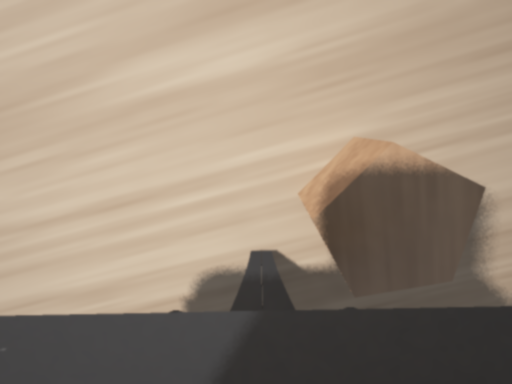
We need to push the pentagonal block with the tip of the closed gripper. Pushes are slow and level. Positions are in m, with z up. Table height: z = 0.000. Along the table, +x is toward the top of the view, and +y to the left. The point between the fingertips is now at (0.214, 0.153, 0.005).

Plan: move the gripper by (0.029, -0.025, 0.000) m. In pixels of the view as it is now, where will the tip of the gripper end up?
(320, 195)

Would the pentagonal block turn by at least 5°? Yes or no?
Yes

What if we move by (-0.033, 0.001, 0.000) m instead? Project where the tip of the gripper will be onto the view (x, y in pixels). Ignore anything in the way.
(259, 318)

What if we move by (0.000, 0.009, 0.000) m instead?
(240, 257)

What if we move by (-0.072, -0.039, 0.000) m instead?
(335, 381)

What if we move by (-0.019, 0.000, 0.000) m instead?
(261, 293)

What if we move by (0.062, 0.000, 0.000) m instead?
(262, 112)

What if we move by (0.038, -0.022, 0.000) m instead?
(316, 174)
